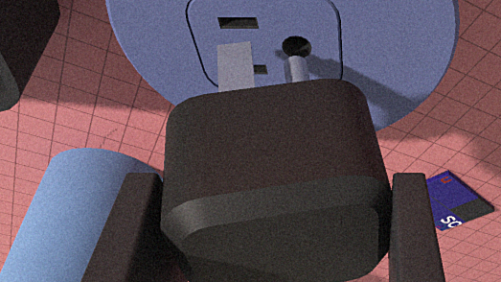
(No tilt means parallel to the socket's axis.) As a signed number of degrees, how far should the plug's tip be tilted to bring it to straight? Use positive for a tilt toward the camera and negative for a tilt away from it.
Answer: +6°
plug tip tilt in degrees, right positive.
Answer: -10
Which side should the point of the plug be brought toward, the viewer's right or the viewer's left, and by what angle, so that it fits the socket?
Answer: The viewer's right, 10°
